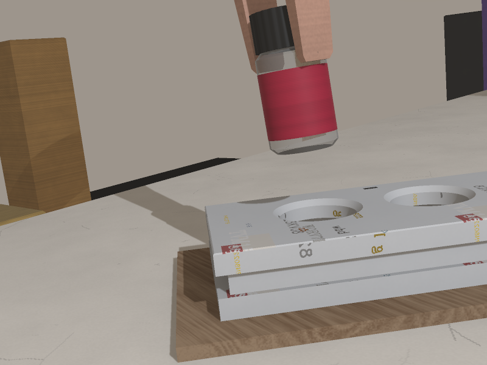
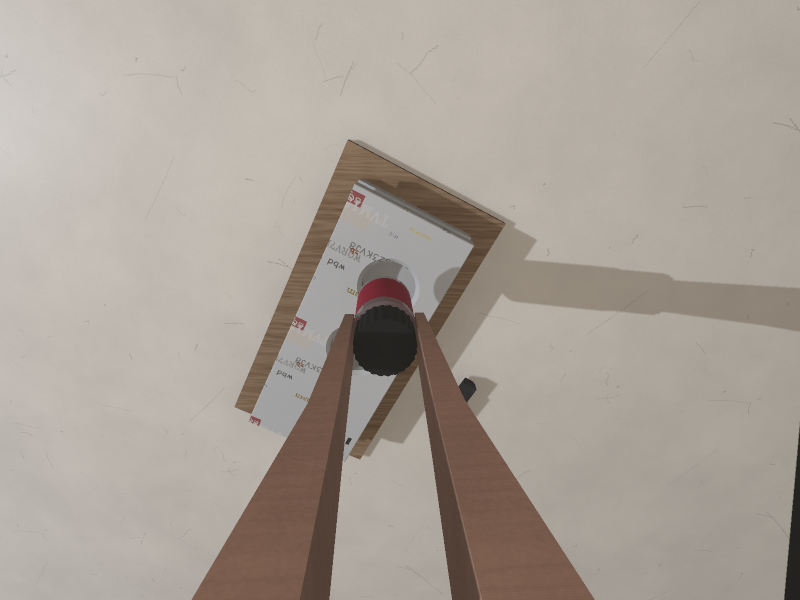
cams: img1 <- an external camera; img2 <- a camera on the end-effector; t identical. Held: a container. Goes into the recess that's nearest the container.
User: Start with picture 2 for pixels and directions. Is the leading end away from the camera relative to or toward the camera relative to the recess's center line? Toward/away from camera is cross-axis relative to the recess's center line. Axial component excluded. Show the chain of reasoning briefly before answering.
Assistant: Picture 2: leading end at [384, 299], recess at [388, 288]
Picture 1: leading end at [305, 149], recess at [317, 209]
Let g be the gap along the axis, d the offset away from picture 2's camera, and s the offset to the right in picture 2
s ≈ -0.8 mm
In picture 2 it looks 4.8 mm out along the axis: 0.37 g + 0.93 d + 0.01 s = 4.8
In picture 1 it looks 19.5 mm out along the axis: 0.97 g + 0.11 d + 0.22 s = 19.5
Solving: g = 20.6 mm, d = -3.0 mm
So: Toward
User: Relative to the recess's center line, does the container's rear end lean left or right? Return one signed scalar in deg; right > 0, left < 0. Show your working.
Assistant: Leading end at [384, 299]
30 mm back along its center line: [384, 329]
If it were straight, that would be at [377, 331]
The difference has a component of 7.0 px right
At about 2.78 px/mm, that's 7.0 / 2.78 = 2.5 mm
Its rear end leans asin(2.5 / 30) = 5° that way, so its leading end points left
So: 5
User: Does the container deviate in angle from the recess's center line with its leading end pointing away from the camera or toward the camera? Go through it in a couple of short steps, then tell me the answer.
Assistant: If it were straight, the container would be seen about 24° from end-on
It's seen about 21° from end-on
Its rear end leans 24 - 21 = 3° toward the camera, so its leading end points away from the camera
So: Away
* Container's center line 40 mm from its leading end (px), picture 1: [284, 23]
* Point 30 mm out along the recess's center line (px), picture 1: [310, 119]
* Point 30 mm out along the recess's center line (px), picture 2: [382, 315]
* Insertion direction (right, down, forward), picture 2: [0.05, -0.39, 0.92]
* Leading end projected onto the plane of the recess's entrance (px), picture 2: [387, 282]
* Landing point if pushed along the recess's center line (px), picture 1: [310, 211]
